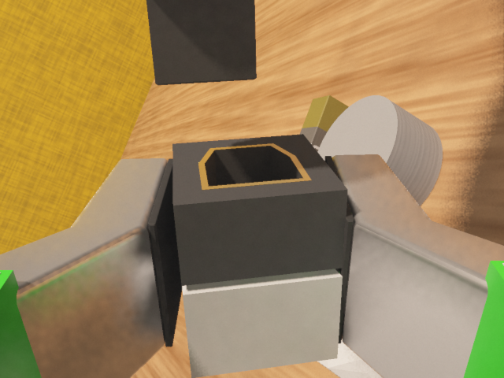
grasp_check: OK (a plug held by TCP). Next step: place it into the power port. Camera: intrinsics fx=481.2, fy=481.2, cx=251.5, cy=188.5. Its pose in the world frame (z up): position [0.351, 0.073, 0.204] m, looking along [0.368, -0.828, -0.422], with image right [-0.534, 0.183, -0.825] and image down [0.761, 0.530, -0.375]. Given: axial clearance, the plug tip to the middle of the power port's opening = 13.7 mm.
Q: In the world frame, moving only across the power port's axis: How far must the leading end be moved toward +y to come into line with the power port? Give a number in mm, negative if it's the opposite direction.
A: -0.5

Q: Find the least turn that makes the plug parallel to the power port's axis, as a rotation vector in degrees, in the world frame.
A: [0, 0, 0]

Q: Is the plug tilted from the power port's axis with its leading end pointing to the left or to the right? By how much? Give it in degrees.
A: 0 degrees

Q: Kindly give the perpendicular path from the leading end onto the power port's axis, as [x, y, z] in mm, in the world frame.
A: [-3.1, -0.5, -4.9]
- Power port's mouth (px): (249, 163)
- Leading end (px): (203, 72)
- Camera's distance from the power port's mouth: 7.1 cm
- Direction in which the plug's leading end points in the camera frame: [0.03, 0.91, 0.42]
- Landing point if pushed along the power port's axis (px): (210, 168)
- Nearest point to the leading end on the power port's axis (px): (245, 69)
